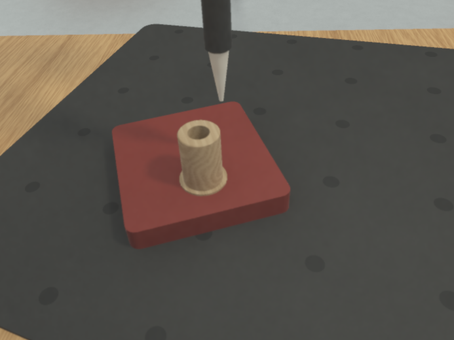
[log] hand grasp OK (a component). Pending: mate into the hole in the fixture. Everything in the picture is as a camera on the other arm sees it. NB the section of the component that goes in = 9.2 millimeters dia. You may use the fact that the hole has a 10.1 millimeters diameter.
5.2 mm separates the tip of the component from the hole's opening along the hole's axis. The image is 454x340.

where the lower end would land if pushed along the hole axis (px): [221, 109]
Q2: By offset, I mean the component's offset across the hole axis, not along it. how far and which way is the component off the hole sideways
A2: 11 mm right
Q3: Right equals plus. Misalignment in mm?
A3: 11 mm
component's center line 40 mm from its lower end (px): [216, 18]
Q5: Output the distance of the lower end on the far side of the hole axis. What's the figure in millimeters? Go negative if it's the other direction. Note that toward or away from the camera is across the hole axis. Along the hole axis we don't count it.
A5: +16
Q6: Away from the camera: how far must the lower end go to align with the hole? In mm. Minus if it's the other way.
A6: -16
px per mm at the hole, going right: 2.3
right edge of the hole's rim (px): [209, 131]
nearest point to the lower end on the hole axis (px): [197, 123]
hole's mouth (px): [198, 132]
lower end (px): [221, 100]
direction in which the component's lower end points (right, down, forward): [0.09, 0.79, 0.61]
